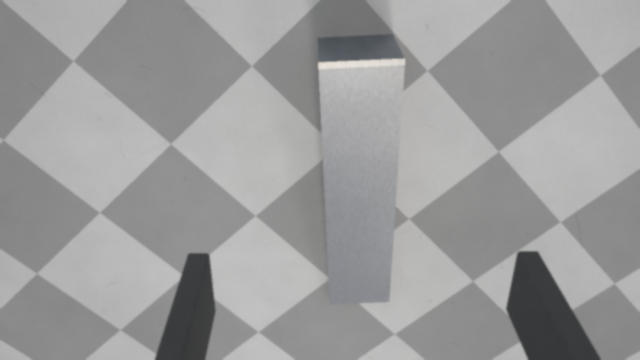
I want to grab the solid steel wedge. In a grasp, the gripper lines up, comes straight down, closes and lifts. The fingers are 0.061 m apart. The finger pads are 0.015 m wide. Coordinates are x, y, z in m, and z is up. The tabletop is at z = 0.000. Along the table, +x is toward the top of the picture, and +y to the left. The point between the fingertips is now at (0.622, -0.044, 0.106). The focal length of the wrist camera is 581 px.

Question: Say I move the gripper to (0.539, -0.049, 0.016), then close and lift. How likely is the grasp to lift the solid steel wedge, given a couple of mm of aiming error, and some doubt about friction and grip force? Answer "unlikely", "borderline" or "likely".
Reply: unlikely

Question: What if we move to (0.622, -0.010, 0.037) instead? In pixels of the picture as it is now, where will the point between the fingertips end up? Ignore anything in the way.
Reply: (233, 140)

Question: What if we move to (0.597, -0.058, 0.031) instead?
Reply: (382, 199)

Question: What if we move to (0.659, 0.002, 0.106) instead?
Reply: (105, 114)

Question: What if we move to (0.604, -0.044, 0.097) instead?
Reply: (356, 315)

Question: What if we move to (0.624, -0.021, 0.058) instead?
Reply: (264, 163)
